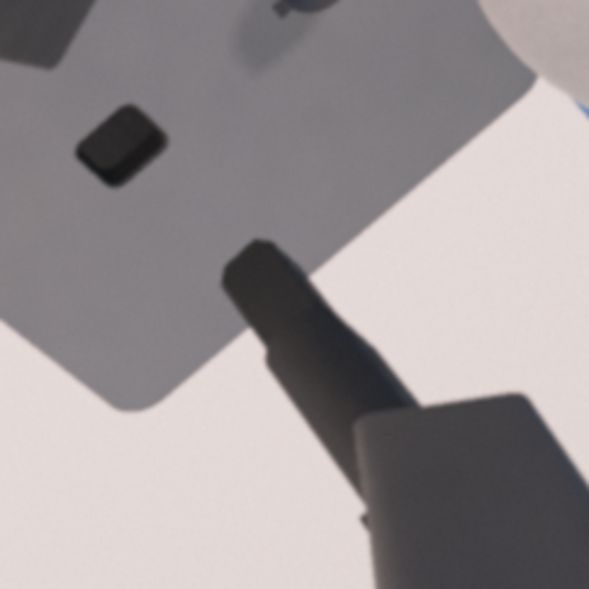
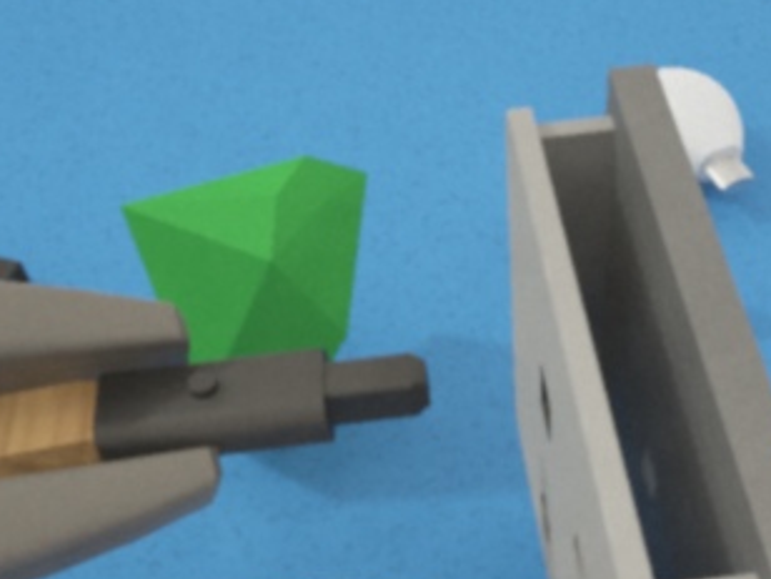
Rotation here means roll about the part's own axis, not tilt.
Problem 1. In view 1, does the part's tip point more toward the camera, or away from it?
away

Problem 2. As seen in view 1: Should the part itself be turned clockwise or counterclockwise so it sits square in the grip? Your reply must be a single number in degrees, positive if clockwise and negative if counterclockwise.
29

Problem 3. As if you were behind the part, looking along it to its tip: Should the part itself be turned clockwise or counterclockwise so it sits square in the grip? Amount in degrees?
clockwise, 29°

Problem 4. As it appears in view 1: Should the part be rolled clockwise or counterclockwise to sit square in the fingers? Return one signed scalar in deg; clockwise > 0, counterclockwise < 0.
29
